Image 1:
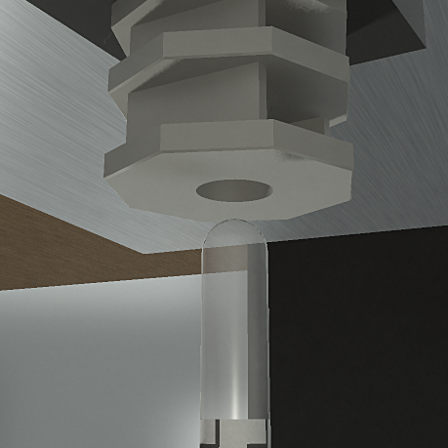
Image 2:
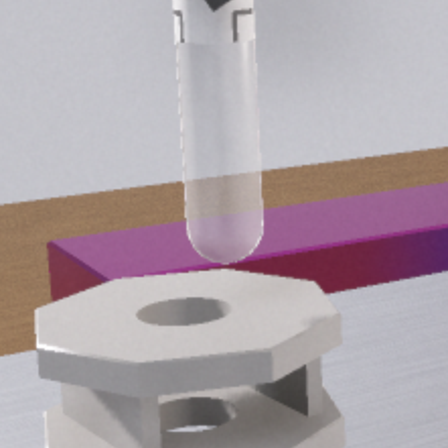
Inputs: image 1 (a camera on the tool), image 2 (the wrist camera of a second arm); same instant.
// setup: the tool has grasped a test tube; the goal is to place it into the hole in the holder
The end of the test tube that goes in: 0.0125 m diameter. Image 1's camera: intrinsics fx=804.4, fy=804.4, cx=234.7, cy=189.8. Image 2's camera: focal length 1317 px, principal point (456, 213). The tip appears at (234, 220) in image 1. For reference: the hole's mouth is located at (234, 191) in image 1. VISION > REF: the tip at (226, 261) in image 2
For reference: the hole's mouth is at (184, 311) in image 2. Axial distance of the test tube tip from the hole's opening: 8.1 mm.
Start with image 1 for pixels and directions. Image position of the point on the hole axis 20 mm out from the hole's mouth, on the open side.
(234, 289)

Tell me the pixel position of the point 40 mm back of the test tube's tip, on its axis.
(235, 439)

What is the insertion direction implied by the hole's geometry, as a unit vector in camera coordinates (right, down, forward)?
[0.00, -0.96, 0.29]

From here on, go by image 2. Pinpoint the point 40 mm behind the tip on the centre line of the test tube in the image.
(214, 17)

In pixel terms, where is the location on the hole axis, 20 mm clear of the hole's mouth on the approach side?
(177, 193)

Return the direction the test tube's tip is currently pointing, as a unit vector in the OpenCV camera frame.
[0.01, 0.97, 0.23]

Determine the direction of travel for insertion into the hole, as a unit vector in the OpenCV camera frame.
[0.01, 0.97, 0.23]

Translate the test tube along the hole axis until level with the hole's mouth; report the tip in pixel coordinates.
(229, 308)

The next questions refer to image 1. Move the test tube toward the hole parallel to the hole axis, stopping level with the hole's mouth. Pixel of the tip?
(234, 180)

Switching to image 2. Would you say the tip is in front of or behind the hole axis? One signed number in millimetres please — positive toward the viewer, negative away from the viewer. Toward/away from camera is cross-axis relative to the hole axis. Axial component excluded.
0.0

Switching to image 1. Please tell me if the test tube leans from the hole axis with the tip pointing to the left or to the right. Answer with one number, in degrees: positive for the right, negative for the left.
0
